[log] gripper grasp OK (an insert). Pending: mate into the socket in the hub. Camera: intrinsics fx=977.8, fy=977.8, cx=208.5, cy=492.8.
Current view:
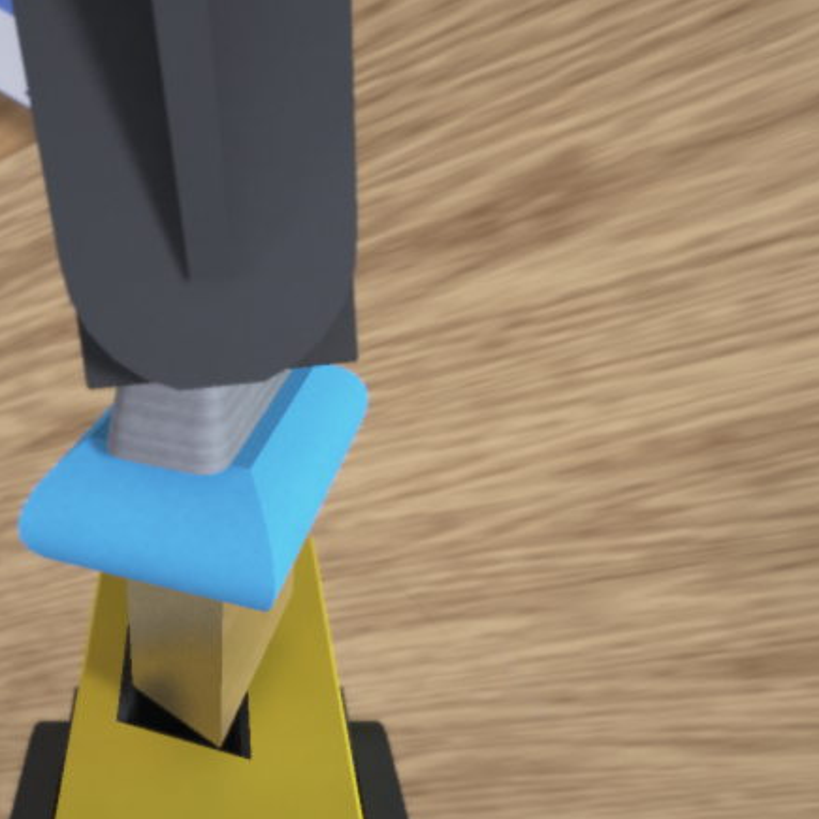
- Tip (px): x=209, y=655
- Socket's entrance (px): x=184, y=668
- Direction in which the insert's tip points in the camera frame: [0.00, 0.82, 0.57]
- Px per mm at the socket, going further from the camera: 5.5
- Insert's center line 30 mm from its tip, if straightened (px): x=209, y=415
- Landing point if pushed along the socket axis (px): x=209, y=677
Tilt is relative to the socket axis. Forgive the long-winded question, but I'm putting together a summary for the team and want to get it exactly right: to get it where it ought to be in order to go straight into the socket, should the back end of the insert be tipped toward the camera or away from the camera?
Away
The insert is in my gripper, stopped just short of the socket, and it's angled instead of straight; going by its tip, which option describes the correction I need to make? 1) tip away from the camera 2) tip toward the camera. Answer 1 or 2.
2
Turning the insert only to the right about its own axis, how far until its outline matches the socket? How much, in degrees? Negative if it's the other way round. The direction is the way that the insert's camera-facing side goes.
20
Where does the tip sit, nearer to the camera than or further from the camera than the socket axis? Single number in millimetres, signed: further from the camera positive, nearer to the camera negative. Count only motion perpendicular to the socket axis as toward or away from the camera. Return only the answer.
-1.5
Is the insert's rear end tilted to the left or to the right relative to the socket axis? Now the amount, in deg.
0°
